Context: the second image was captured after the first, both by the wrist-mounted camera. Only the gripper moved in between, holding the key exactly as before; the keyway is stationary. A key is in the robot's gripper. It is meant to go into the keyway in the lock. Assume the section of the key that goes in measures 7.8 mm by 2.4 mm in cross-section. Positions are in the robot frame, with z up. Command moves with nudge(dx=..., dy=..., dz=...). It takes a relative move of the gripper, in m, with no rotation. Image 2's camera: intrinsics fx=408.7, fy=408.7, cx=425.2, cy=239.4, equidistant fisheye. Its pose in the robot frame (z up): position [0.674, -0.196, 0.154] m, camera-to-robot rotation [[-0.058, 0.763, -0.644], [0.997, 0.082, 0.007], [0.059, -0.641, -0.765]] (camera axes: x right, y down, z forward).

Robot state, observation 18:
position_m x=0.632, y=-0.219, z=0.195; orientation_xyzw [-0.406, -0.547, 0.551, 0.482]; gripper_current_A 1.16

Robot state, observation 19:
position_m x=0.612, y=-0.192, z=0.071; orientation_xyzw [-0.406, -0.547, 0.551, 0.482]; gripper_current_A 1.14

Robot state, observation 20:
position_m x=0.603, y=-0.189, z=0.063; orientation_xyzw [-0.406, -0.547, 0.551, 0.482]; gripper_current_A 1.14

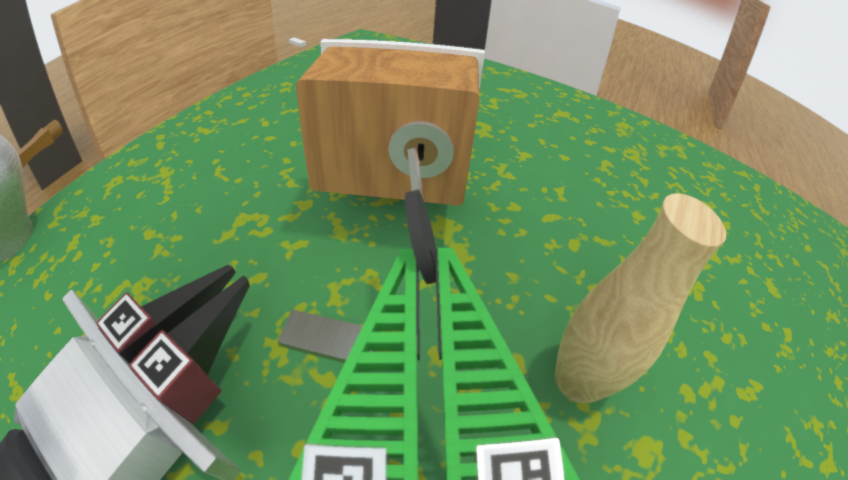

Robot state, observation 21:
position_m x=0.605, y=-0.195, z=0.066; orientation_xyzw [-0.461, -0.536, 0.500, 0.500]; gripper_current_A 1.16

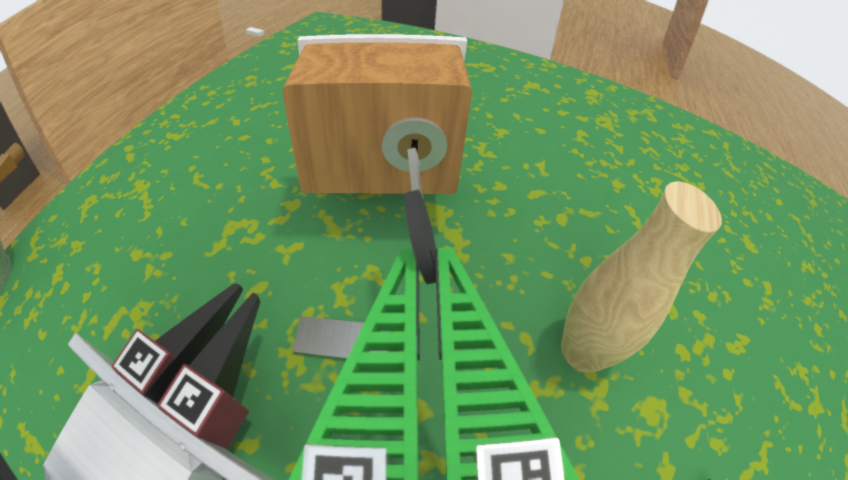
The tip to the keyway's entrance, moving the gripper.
nudge(dx=-0.019, dy=-0.001, dz=-0.012)
